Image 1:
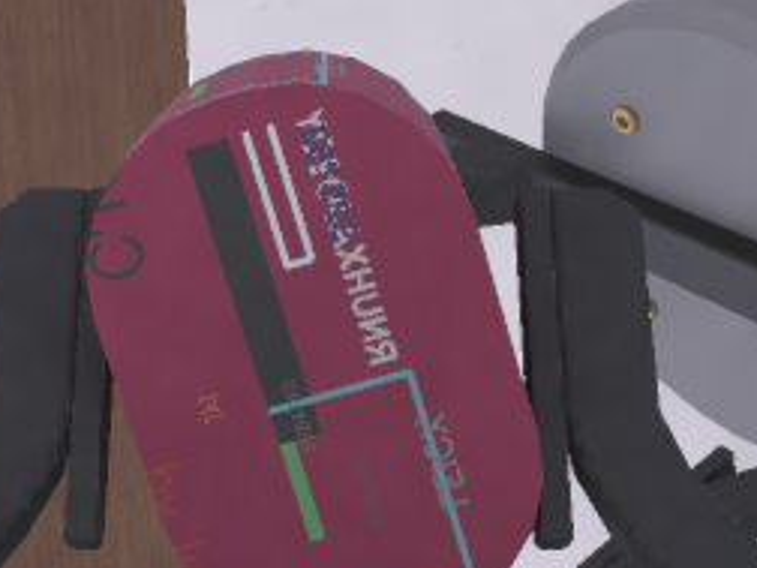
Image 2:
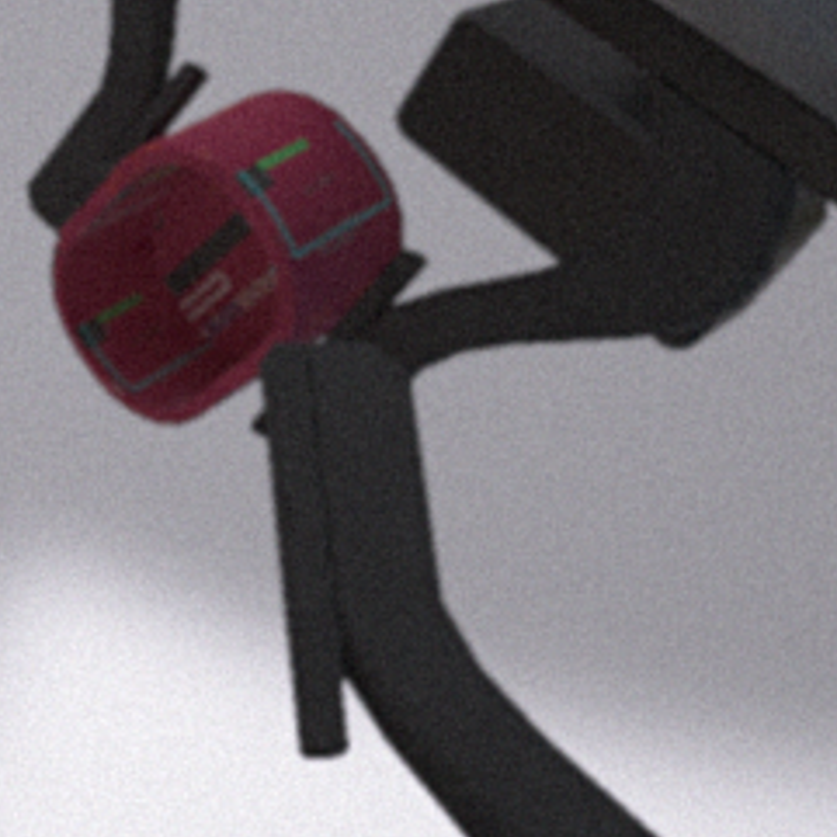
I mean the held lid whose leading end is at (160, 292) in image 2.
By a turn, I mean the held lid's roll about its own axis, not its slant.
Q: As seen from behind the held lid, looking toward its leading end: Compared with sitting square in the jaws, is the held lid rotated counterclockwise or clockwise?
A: Counterclockwise
